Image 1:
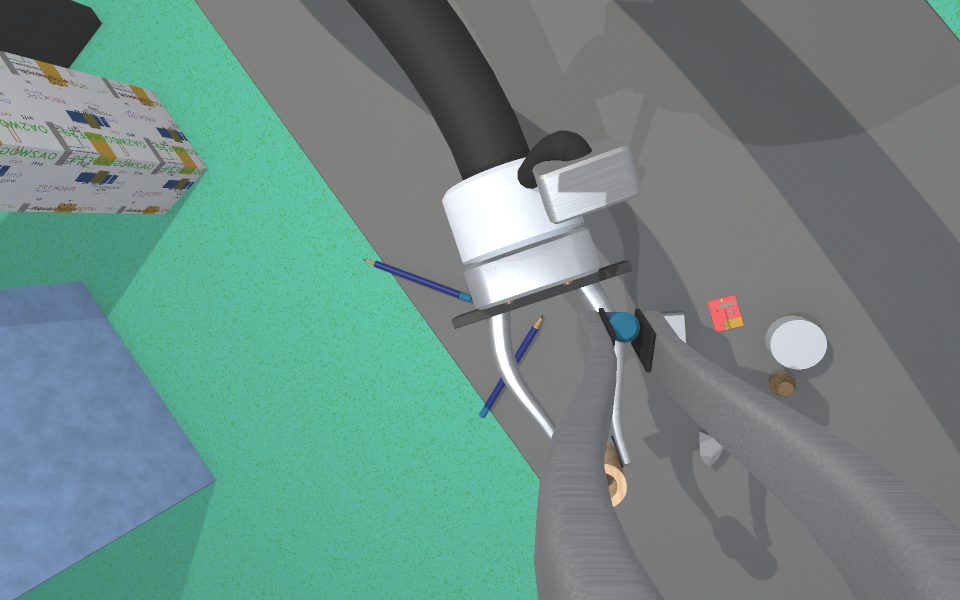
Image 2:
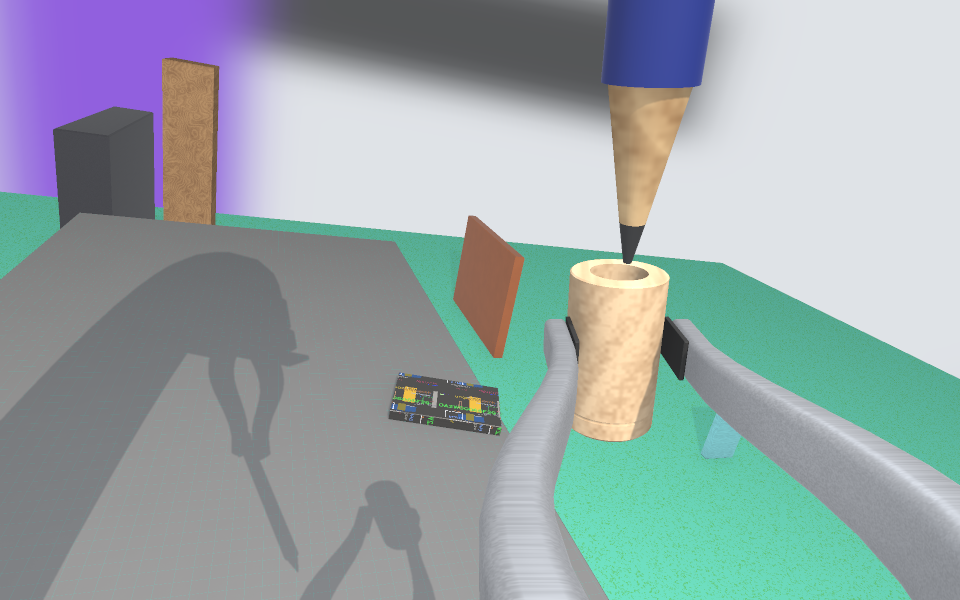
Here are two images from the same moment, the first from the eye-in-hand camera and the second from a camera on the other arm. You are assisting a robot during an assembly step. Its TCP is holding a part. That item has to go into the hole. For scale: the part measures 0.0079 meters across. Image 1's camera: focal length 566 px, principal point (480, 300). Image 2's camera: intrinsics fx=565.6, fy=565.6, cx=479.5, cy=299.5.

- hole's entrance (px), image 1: (603, 486)
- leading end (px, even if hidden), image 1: (596, 320)
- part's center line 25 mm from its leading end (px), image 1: (599, 320)
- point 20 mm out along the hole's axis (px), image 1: (607, 502)
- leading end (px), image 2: (627, 262)
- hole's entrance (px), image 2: (619, 271)
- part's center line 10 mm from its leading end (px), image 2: (640, 155)
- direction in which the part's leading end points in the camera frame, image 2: [0.00, 0.90, 0.44]
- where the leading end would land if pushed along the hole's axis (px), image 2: (603, 519)
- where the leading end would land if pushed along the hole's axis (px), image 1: (591, 313)

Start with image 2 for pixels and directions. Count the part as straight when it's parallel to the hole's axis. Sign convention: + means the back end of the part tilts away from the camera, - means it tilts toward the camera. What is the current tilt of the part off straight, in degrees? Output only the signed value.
-6

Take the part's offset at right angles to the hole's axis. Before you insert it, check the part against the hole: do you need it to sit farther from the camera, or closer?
Farther

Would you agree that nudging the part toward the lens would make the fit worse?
Yes
